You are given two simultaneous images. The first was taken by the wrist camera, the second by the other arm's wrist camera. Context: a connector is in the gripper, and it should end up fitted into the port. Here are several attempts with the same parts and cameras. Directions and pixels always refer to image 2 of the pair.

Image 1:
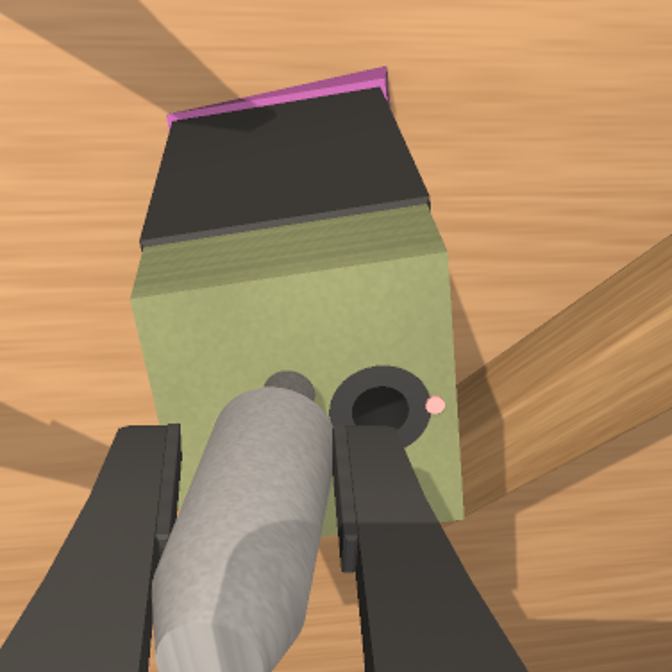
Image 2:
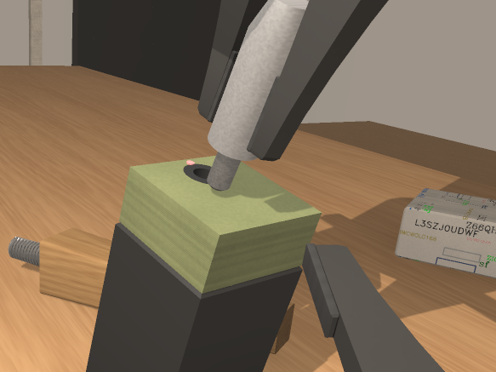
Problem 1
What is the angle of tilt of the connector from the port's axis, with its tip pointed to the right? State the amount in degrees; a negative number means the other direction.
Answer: -5
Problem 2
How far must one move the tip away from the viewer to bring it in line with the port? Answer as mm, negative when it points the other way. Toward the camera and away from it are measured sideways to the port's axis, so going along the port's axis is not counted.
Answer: 10
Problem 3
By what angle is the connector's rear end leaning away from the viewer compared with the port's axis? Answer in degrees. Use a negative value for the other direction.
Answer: -8
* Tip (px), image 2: [217, 185]
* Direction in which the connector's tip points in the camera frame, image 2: [-0.23, 0.73, 0.65]

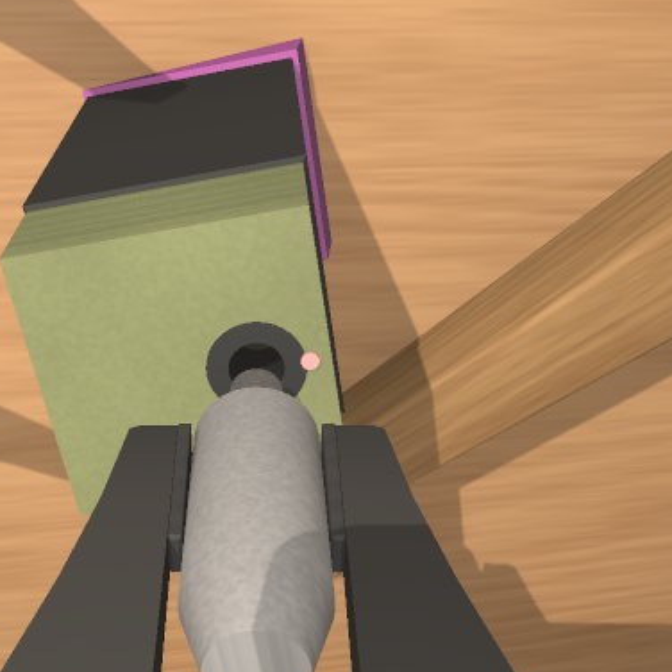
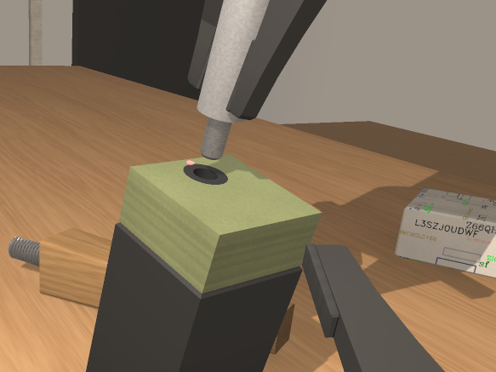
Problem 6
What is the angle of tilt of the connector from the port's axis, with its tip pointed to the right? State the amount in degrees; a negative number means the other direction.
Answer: 0
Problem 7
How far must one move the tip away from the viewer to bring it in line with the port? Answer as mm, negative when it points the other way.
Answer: 0
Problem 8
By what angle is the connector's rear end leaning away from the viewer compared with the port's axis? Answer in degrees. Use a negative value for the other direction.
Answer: 0
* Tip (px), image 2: [210, 156]
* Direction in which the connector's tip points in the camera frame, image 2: [-0.17, 0.83, 0.53]

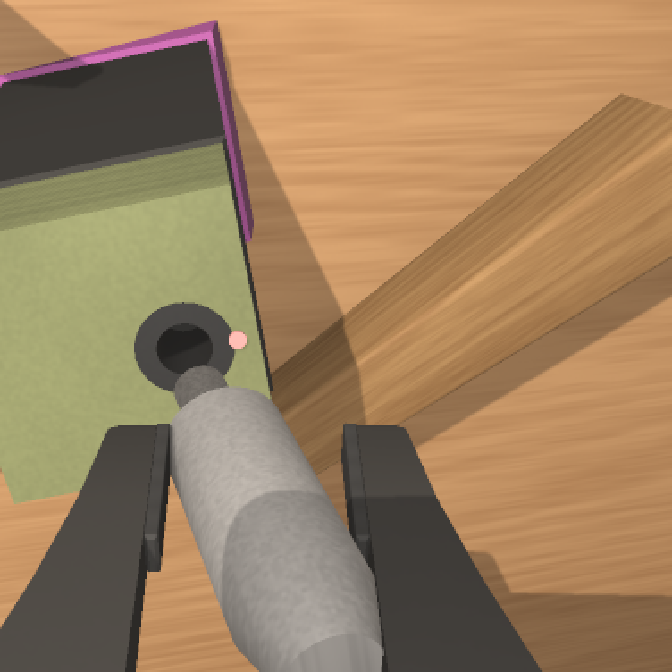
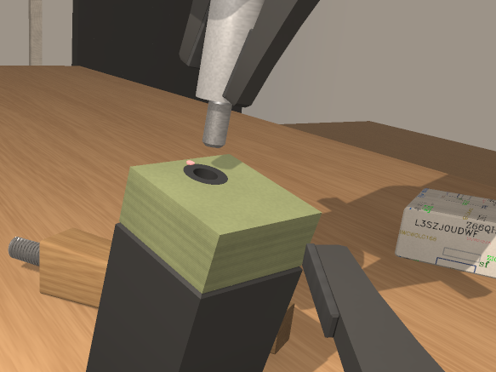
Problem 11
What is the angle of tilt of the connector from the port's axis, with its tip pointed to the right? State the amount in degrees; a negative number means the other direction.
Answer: 5
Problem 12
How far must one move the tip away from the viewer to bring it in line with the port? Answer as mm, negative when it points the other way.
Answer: -2
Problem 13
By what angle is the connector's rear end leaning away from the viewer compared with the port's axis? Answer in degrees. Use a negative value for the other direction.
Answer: 10
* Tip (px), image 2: [213, 146]
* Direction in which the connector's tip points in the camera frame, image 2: [-0.12, 0.93, 0.36]

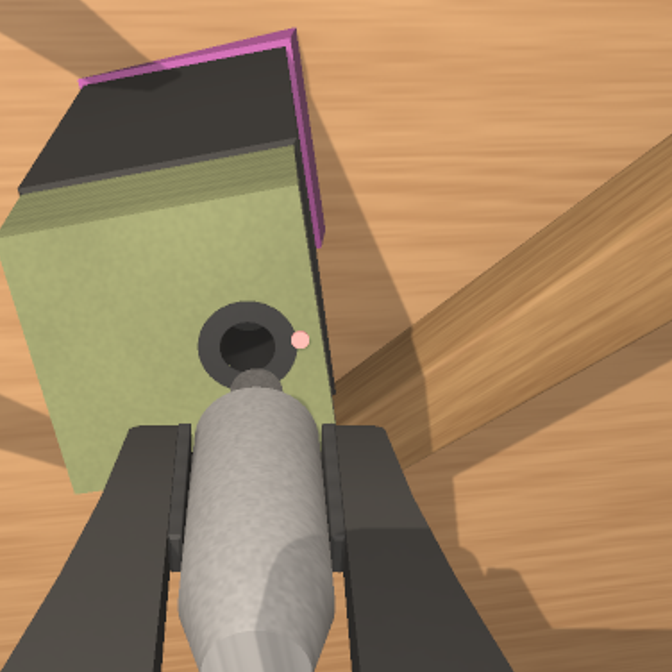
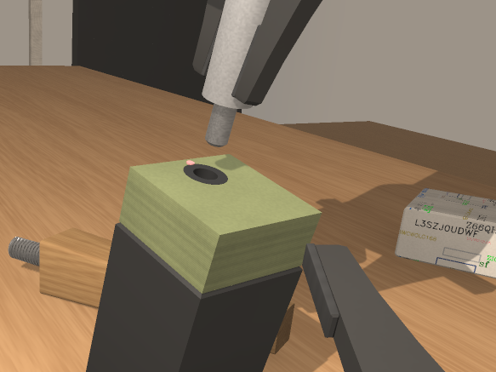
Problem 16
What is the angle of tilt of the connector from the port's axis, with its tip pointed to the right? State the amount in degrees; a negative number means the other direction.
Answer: 0
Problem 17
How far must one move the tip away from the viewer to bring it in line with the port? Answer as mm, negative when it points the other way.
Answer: -2
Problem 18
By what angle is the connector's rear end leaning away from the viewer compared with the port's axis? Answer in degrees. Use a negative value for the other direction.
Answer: 0
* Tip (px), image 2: [215, 143]
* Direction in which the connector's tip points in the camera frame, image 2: [-0.17, 0.83, 0.53]

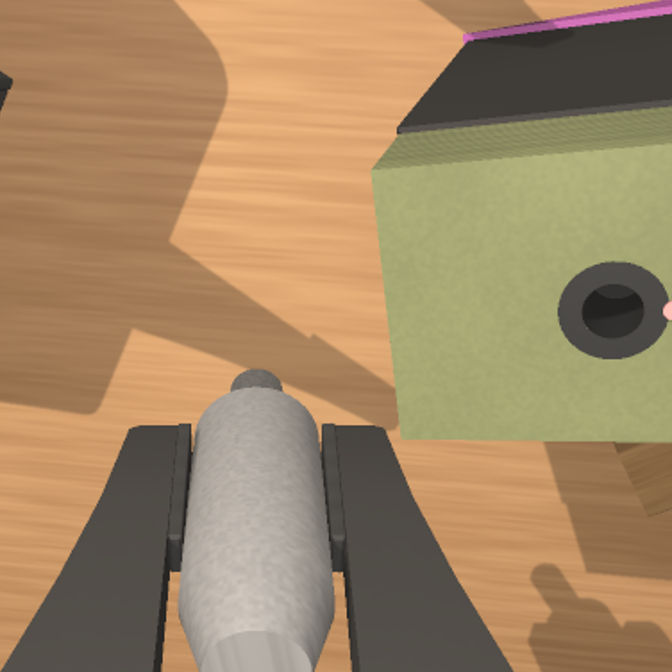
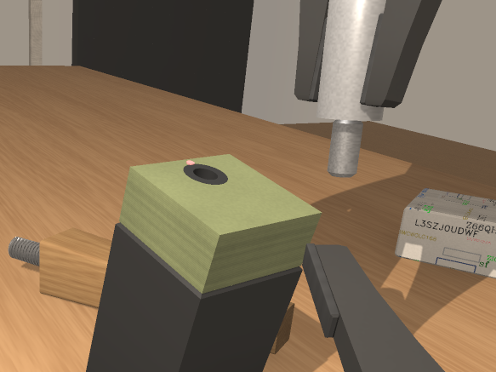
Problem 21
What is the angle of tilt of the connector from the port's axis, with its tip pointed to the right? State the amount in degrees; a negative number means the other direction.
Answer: 13
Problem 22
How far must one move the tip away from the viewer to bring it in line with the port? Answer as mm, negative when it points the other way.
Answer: 21
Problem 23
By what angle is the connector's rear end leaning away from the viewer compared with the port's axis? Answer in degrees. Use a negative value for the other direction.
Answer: 13
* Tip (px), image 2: [341, 176]
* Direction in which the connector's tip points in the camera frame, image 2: [-0.03, 0.96, 0.28]

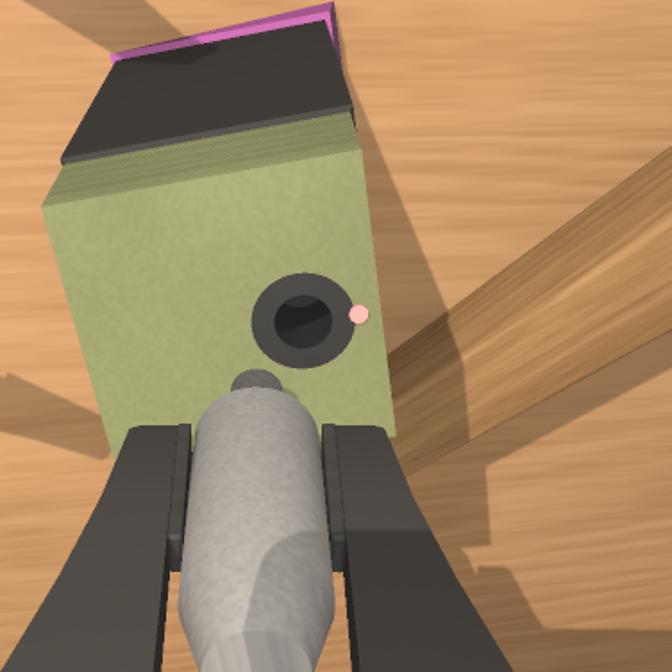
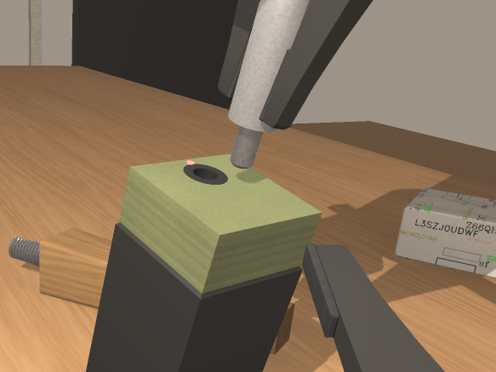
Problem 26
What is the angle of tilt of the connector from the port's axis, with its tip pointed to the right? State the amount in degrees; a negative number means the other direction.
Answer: 0
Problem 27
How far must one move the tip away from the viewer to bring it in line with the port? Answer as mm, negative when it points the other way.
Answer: 0
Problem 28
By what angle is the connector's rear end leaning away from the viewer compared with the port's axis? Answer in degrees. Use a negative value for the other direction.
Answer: 0
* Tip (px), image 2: [240, 165]
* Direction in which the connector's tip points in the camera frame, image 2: [-0.17, 0.83, 0.53]
